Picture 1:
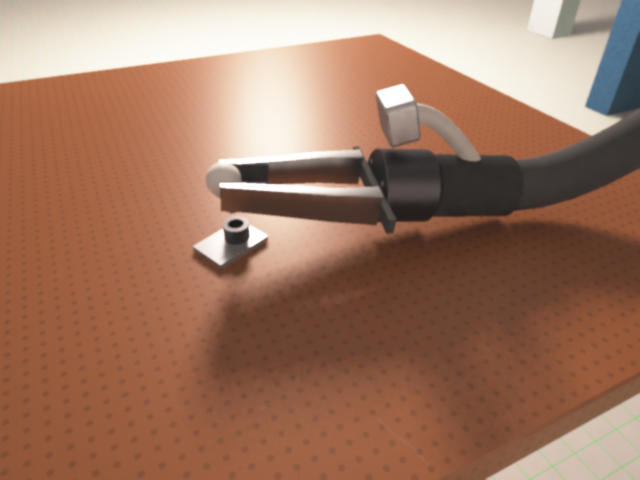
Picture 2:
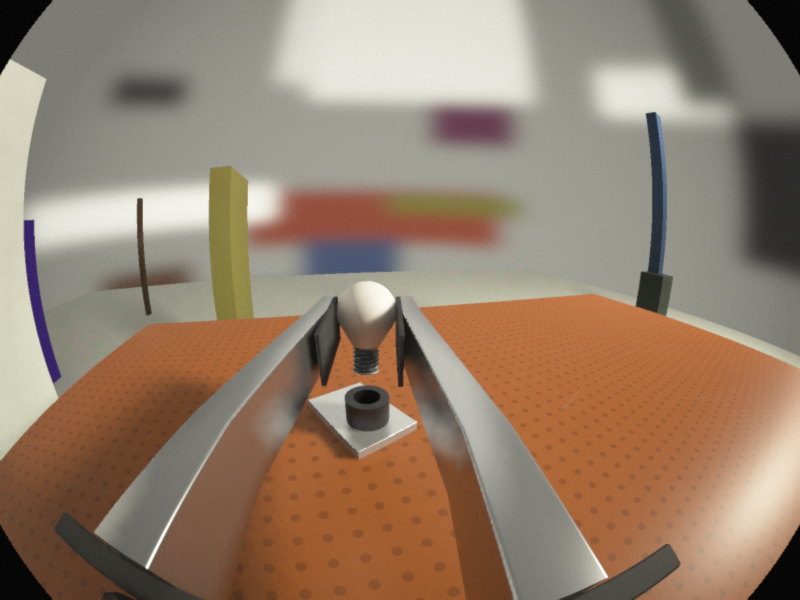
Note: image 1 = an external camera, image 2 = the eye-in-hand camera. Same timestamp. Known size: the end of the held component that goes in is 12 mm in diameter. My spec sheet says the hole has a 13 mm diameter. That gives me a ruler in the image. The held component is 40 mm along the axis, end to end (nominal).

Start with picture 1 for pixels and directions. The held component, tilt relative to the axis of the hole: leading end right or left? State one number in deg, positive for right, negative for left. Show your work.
Leading end at [233, 209]
30 mm back along its center line: [222, 177]
If it were straight, that would be at [230, 176]
The difference has a component of 7.6 px left
At about 1.37 px/mm, that's 7.6 / 1.37 = 5.5 mm
Its top leans asin(5.5 / 30) = 11° that way, so its leading end points right
Final answer: 11
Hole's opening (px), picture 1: [235, 223]
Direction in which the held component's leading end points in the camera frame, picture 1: [0.18, 0.78, 0.60]
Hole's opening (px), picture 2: [366, 396]
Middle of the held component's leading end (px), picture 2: [365, 371]
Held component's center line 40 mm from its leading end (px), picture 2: [367, 282]
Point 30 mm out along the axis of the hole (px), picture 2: [365, 338]
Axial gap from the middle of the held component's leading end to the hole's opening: 13.6 mm
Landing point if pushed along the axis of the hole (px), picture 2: [366, 396]
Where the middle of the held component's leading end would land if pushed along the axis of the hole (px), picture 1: [235, 223]
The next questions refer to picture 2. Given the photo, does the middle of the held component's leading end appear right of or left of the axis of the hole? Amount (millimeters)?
0.0 mm
